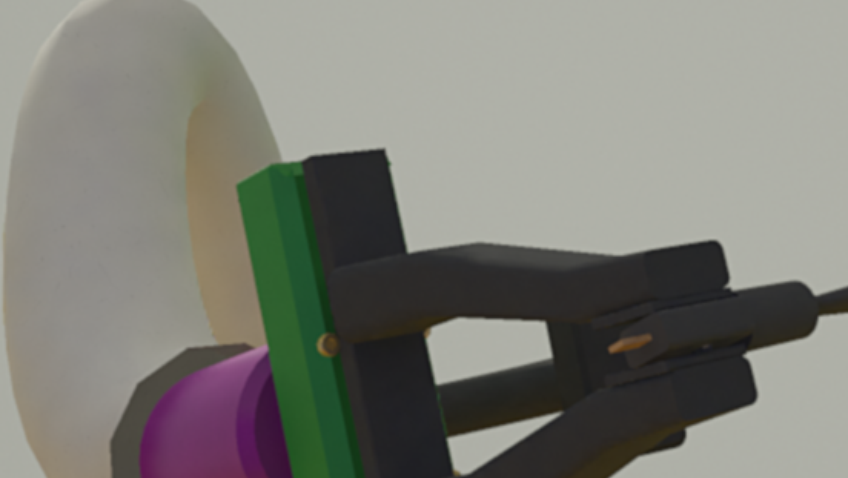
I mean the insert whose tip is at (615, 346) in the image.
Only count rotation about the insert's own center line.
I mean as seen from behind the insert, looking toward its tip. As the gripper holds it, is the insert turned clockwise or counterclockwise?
Clockwise
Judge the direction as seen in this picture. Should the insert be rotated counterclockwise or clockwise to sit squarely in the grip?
Clockwise
